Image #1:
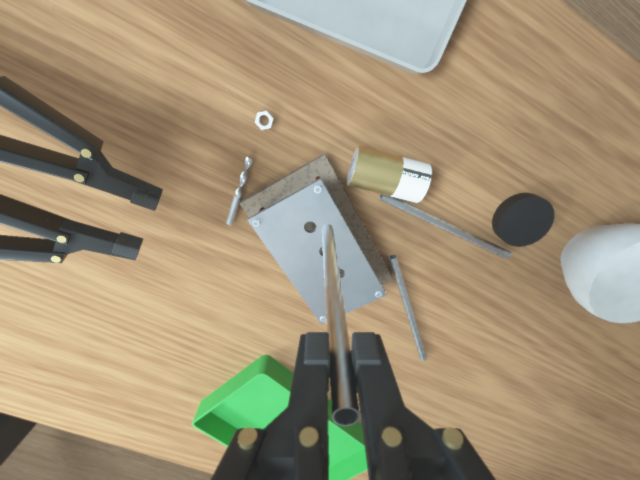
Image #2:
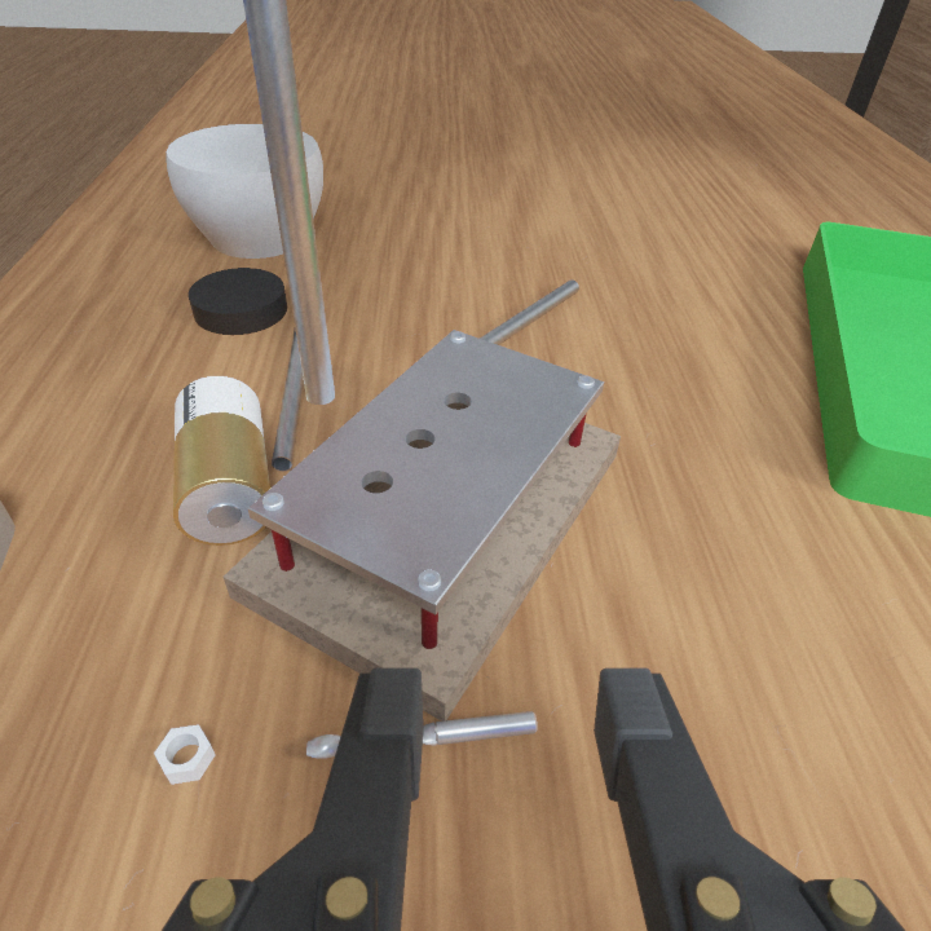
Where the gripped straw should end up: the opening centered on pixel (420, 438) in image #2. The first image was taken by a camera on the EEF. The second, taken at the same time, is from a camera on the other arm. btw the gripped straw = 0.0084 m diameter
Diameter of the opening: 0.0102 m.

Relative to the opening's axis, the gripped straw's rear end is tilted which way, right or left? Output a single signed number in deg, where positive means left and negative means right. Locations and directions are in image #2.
0
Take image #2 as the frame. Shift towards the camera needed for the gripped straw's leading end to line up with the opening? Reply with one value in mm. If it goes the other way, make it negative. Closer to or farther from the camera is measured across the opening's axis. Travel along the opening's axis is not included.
-11
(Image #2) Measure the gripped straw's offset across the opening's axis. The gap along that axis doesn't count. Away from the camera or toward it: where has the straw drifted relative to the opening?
Toward it
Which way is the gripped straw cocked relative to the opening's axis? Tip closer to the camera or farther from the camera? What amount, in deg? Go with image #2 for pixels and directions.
Closer, 1°
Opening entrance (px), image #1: (325, 251)
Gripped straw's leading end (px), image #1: (327, 229)
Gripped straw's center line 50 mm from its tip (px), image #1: (330, 264)
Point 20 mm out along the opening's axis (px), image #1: (325, 263)
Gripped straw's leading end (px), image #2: (320, 396)
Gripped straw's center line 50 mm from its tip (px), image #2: (297, 232)
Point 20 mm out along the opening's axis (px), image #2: (419, 391)
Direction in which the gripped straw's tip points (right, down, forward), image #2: [-0.03, 0.74, 0.67]
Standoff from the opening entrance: 29 mm
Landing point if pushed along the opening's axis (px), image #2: (330, 467)
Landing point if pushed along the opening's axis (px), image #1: (326, 215)
